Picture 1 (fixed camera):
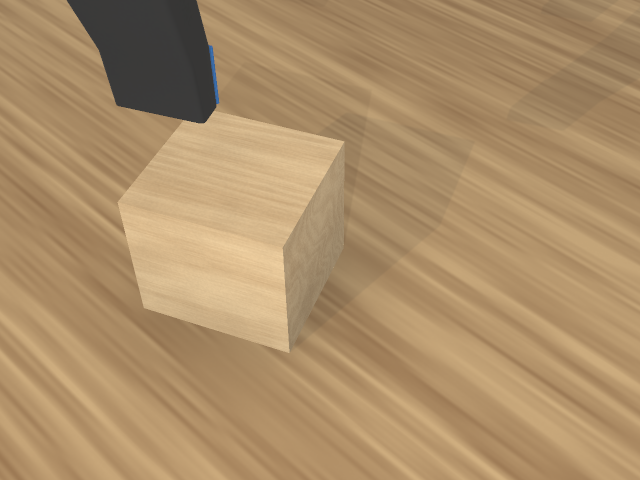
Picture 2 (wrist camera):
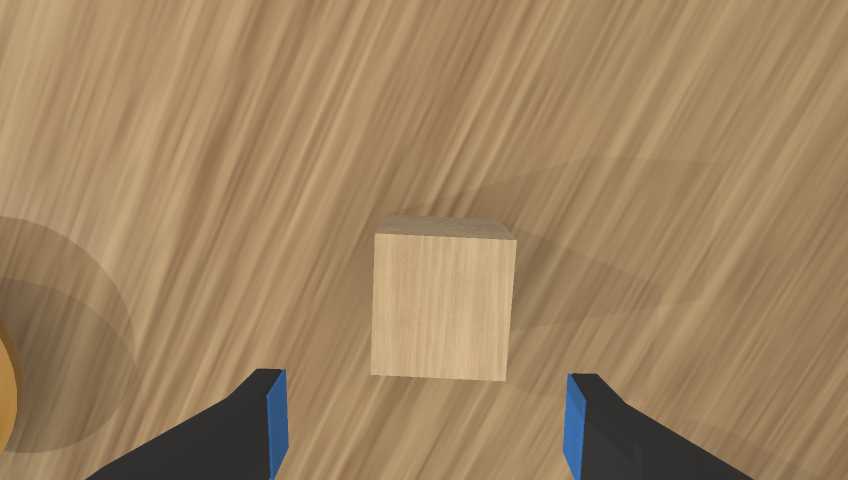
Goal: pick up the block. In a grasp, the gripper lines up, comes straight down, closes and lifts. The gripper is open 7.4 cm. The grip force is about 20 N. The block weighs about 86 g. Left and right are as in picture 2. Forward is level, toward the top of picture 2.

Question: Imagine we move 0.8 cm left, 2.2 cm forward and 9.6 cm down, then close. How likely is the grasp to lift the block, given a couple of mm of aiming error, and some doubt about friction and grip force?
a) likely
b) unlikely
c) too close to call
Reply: b

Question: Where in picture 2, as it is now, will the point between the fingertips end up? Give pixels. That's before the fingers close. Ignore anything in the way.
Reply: [409, 255]

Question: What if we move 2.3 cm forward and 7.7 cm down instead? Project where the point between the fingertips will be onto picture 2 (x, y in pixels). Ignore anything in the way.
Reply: [427, 262]

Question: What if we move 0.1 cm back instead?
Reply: [425, 413]
